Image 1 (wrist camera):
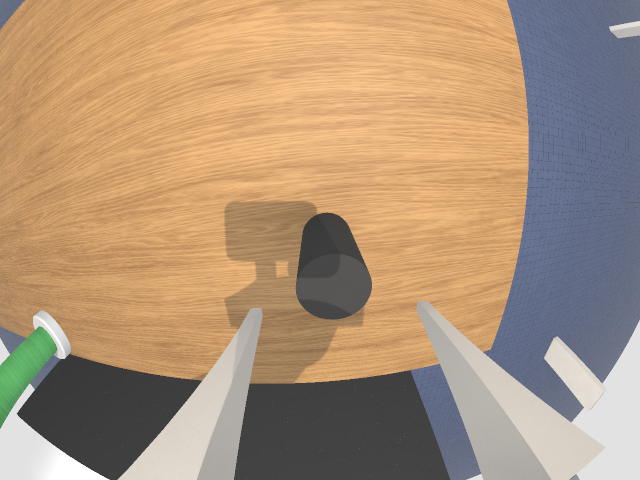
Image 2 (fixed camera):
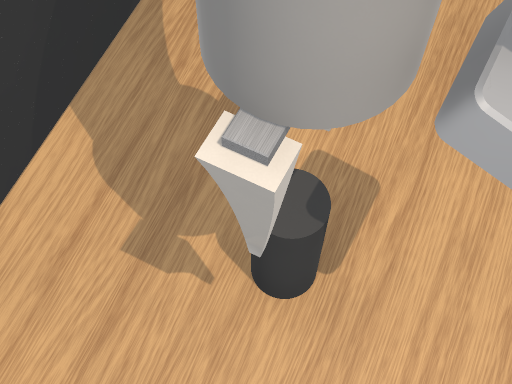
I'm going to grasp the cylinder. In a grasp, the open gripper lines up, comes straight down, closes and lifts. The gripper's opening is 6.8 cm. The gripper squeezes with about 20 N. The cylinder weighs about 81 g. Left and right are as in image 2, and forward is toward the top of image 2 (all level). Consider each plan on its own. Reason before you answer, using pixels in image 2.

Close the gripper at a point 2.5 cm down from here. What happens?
Open fingertips: (258, 270) and (320, 157)
Their height above the table: 7.5 cm
Way in: clear.
The fingers overlap it by 0.5 cm from their tips.
Width at the pads: 3.7 cm
Once gripped, the pads press on it head-on.
Weight: about 81 g
Center of mass: (287, 238), 0.1 cm horizontally from the middle of where it's gripped
The pads can hold that.
Answer: It's held firmly, and lifts cleanly.

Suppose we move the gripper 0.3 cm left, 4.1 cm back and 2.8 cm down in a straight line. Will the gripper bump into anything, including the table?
Path of the gripper's tip: (293, 186) to (285, 294)
Height above the table: 10.0 cm to 7.2 cm
After 3.6 cm, a finger hits the cylinder at (318, 198).
Answer: Yes

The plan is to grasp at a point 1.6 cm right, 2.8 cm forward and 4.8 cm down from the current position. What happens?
Open fingertips: (289, 236) and (343, 136)
Their height above the table: 5.2 cm
Way in: a finger hits the cylinder at (292, 218).
Answer: A finger hits the cylinder on the way in.
